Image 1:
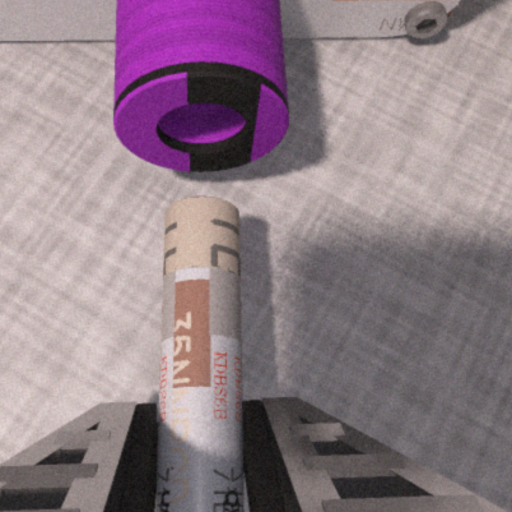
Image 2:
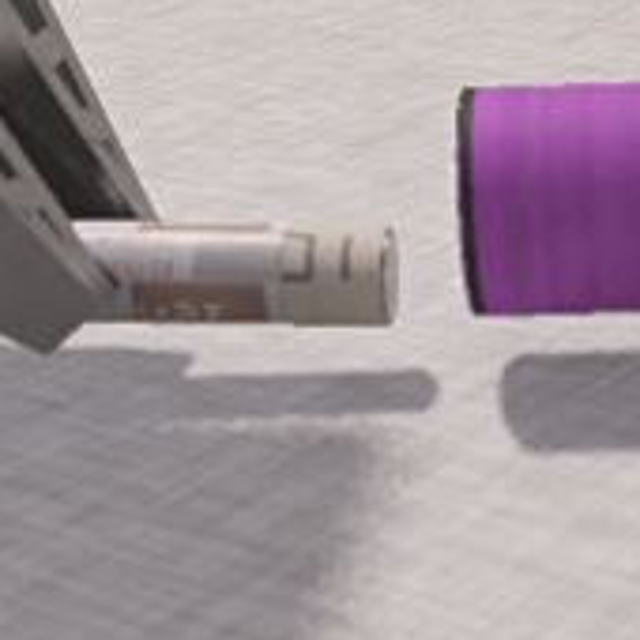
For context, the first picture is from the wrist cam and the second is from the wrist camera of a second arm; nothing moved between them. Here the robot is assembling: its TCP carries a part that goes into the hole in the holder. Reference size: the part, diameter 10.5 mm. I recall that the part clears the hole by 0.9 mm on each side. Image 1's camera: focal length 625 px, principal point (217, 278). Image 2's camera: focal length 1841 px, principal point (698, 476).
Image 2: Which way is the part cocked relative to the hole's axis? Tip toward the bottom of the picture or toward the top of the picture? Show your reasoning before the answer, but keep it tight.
Tip at (392, 277)
20 mm back along its center line: (199, 274)
If it were straight, that would be at (199, 283)
The difference has a component of 8.4 px toward the top of the picture
At about 9.71 px/mm, that's 8.4 / 9.71 = 0.9 mm
Its tail end leans asin(0.9 / 20) = 3° that way, so its tip points toward the bottom of the picture
Answer: Down
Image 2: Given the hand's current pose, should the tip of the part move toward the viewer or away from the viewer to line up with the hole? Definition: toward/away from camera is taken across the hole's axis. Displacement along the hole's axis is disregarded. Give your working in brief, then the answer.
Image 2: tip at (392, 277), hole at (467, 203)
Image 1: tip at (202, 212), hole at (201, 130)
Let g be the gap along the axis, d the offset away from image 2's camera, and s the offset downward in image 2
s ≈ 7.3 mm
In image 2 it looks 8.1 mm out along the axis: 0.99 g - 0.1 d = 8.1
In image 1 it looks -0.2 mm across the axis (right is positive): -0.95 d + 0.31 s = -0.2
Solving: g = 8.4 mm, d = 2.6 mm
Answer: Toward
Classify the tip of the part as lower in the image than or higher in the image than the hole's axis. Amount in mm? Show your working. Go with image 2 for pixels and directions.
Tip at (392, 277), hole at (467, 203)
Gap along the axis ≈ 8.4 mm
Pushed straight in, it lands at (473, 274)
Its miss has a component of 71.0 px toward the bottom of the picture
Scale that way ≈ 9.8 px/mm
Offset = 71.0 / 9.8 = 7.2 mm
Answer: Lower, 7.2 mm
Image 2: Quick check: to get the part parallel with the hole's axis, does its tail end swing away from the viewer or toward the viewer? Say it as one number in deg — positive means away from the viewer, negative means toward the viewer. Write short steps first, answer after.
Tip at (392, 277)
20 mm back along its center line: (199, 274)
If it were straight, that would be at (199, 283)
The difference has a component of 0.9 px away from the viewer
At about 2.39 px/mm, that's 0.9 / 2.39 = 0.4 mm
Its tail end leans asin(0.4 / 20) = 1° that way, so its tip points toward the viewer
Answer: -1
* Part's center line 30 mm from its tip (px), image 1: (200, 429)
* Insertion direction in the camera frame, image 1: [-0.03, -0.94, 0.33]
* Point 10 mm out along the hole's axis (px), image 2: (369, 206)
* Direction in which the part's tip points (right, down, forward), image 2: [1.00, 0.01, 0.00]
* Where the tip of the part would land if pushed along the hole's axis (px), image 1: (201, 159)
